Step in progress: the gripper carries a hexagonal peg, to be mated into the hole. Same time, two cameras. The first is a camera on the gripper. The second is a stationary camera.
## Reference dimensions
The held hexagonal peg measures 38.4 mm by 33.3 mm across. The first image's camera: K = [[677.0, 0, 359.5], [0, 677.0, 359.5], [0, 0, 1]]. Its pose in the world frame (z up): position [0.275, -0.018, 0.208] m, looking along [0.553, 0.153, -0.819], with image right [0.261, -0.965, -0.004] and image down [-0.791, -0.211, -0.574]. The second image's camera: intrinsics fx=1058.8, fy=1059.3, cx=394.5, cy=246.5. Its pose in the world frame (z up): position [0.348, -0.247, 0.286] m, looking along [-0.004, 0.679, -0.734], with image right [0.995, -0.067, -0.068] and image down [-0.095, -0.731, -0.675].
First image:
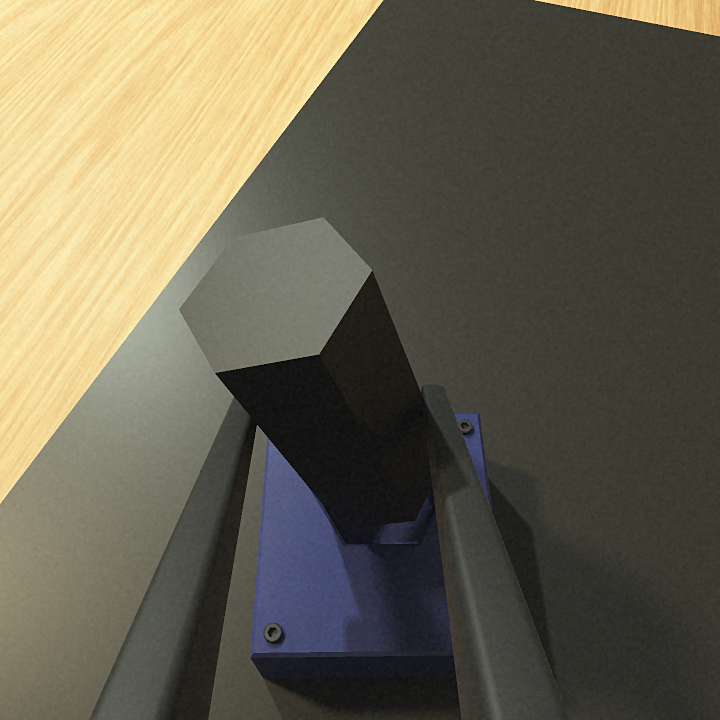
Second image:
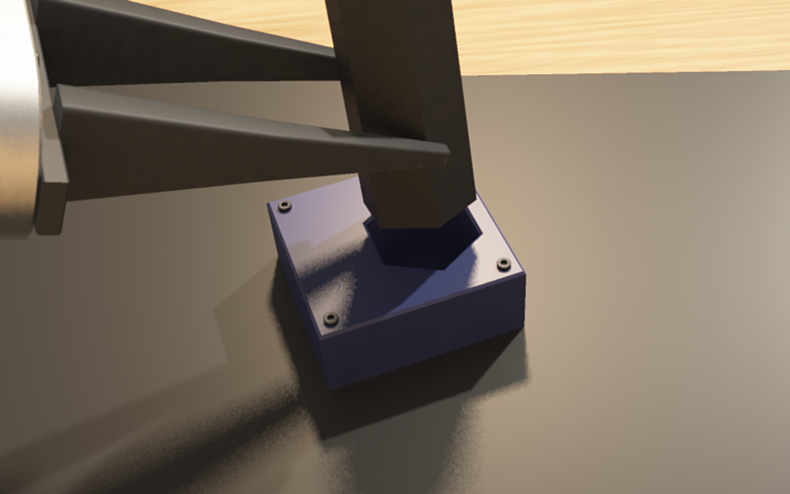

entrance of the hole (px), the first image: (380, 485)
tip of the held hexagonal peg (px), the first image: (377, 466)
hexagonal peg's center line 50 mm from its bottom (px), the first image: (317, 366)
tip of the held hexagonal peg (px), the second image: (419, 201)
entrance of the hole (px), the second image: (422, 228)
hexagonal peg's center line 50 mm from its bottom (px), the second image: (396, 59)
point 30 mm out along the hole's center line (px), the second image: (417, 162)
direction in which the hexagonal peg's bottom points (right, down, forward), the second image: [0.15, 0.84, 0.53]
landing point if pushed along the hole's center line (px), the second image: (421, 226)
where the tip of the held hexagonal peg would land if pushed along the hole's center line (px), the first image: (376, 485)

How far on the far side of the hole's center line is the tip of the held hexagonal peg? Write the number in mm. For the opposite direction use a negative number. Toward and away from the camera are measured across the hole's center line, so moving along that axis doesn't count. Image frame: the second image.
1.1

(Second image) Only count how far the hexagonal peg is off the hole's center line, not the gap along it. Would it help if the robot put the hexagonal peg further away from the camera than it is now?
No

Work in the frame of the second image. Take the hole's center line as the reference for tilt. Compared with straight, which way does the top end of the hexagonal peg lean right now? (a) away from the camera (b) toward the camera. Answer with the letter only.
a

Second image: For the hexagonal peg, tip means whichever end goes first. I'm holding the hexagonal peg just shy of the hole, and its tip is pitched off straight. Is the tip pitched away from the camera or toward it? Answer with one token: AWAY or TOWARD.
TOWARD

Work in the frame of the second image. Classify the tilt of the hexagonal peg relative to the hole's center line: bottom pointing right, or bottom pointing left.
right

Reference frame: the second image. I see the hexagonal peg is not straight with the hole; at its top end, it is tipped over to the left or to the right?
It is tipped to the left.
